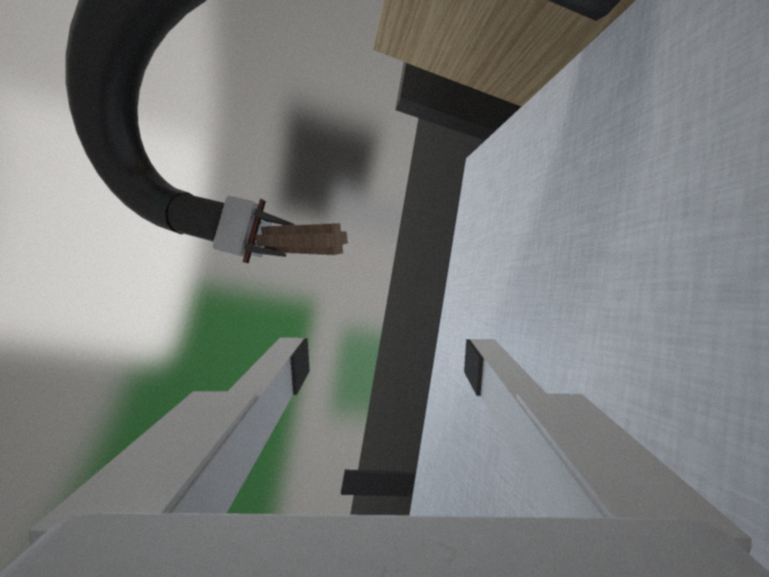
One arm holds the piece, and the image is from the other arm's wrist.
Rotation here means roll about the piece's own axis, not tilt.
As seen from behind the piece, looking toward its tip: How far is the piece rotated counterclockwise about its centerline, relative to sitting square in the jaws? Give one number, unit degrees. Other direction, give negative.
-24
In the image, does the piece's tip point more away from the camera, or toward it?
toward
